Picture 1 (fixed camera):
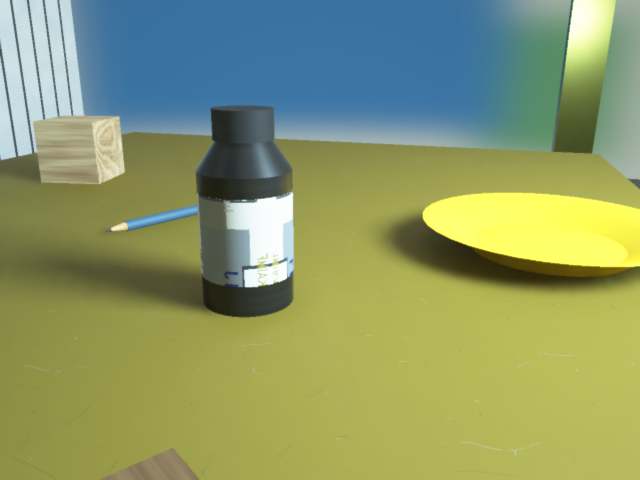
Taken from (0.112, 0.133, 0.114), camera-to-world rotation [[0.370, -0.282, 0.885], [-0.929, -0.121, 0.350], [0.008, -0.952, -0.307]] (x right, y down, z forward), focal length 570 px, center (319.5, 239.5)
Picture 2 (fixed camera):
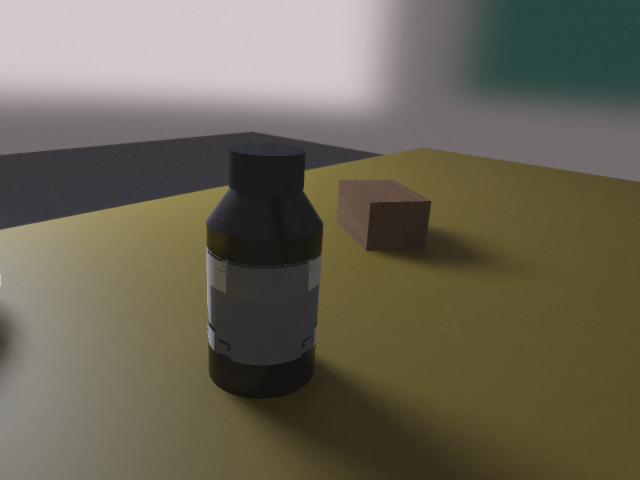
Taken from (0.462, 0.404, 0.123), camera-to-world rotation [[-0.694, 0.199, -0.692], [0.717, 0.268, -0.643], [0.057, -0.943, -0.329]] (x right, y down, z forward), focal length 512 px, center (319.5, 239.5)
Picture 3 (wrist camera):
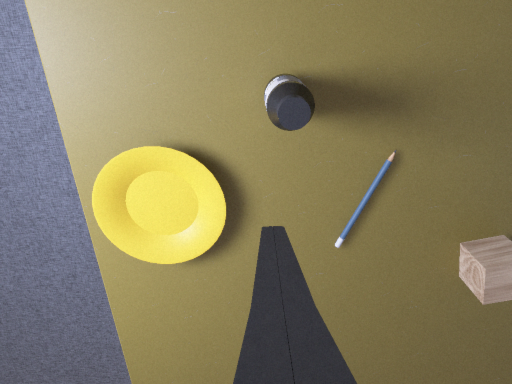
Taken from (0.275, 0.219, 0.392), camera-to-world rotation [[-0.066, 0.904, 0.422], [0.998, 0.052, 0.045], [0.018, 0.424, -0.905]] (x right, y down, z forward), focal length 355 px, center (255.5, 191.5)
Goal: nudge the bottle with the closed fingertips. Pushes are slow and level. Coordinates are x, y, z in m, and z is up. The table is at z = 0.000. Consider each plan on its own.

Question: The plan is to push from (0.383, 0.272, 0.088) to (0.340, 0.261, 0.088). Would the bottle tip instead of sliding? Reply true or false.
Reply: true

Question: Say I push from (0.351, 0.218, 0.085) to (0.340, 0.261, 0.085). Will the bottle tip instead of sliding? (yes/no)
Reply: yes
